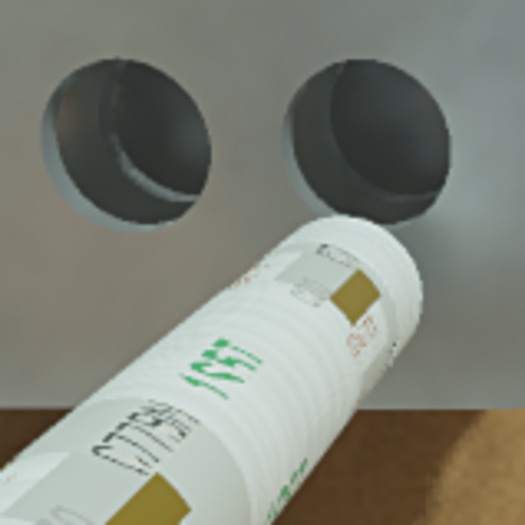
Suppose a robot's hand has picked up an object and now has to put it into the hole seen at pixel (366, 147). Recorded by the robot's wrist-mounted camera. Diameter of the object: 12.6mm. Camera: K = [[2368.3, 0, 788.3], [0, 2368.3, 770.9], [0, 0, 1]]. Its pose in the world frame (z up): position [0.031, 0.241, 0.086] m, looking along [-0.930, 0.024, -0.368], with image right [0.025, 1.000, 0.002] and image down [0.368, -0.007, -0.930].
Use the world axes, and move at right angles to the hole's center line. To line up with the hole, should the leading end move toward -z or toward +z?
+z
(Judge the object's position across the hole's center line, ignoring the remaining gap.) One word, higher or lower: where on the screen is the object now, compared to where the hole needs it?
lower
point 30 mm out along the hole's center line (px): (298, 197)
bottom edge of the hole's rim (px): (371, 233)
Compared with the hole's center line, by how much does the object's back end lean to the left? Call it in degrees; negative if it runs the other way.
0
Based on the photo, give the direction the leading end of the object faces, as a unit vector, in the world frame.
[-1.00, 0.02, 0.00]
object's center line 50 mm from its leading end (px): (211, 433)
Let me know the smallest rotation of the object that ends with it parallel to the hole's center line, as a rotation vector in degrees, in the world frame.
[0, 0, 0]
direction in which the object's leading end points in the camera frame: [0.00, -0.37, 0.93]
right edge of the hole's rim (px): (451, 147)
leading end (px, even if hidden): (347, 291)
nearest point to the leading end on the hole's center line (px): (346, 162)
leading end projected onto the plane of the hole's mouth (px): (367, 271)
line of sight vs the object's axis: 14°
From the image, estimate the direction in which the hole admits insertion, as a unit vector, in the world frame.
[-1.00, 0.02, 0.00]
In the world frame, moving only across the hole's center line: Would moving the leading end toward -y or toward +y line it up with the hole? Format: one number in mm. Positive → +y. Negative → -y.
0.6
